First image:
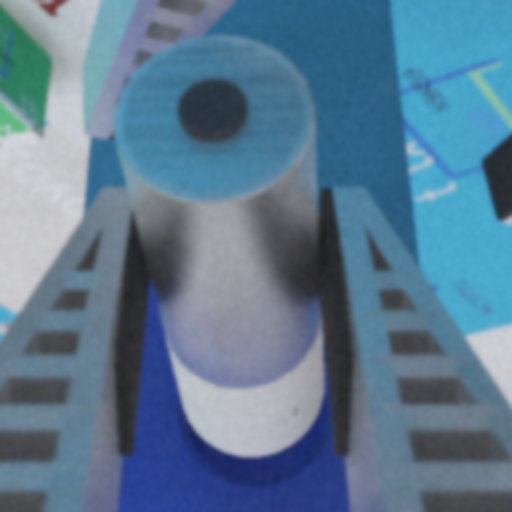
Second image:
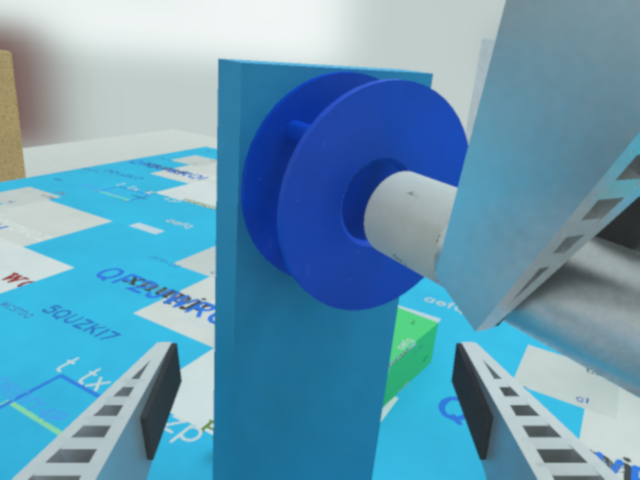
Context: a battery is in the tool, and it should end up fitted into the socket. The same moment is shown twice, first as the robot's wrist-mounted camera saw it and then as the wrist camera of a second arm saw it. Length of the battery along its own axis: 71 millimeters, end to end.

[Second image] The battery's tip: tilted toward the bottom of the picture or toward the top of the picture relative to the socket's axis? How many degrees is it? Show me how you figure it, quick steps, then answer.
Tip at [397, 212]
50 mm back along its center line: [582, 296]
If it were straight, that would be at [582, 296]
The difference has a component of 0.0 px toward the bottom of the picture
At about 5.78 px/mm, that's 0.0 / 5.78 = 0.0 mm
Its rear end leans asin(0.0 / 50) = 0° that way
So: 0 degrees
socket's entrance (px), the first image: [255, 406]
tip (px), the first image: [252, 384]
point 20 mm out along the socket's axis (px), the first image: [247, 350]
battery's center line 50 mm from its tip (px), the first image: [227, 211]
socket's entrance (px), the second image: [378, 203]
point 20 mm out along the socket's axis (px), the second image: [432, 227]
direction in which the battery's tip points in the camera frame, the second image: [-0.53, -0.34, 0.78]
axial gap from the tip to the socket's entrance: 7.6 mm
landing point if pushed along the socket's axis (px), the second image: [378, 203]
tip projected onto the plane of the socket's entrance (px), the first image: [255, 405]
